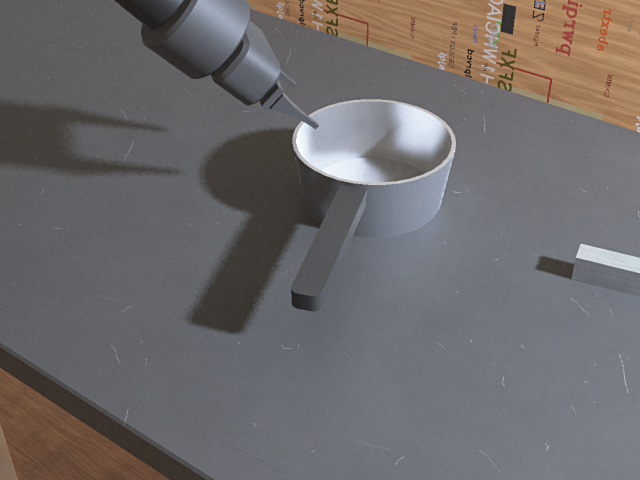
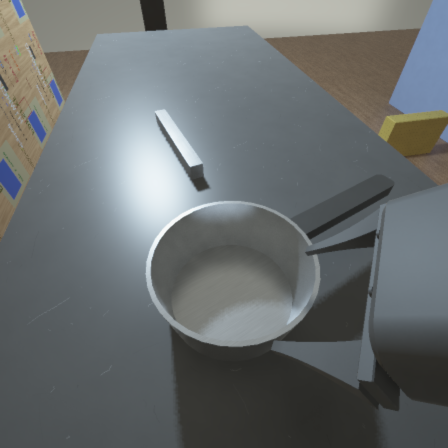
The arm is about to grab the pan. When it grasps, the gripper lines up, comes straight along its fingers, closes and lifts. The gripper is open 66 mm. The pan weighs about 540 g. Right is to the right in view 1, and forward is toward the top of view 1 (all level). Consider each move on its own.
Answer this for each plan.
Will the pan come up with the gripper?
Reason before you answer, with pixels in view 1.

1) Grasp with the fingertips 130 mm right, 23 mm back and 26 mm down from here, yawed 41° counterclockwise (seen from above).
Open fingertips: [427, 134] and [498, 157]
Their height above the table: 59 mm
Way in: clear.
The fingers overlap it by 1 mm from their tips.
They meet a corner or a slope.
That's too steep for friction to hold.
Answer: No

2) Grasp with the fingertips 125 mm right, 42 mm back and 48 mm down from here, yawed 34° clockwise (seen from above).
Open fingertips: [448, 202] and [465, 160]
Their height above the table: 37 mm
Way in: a finger hits the pan at [421, 177].
Answer: No
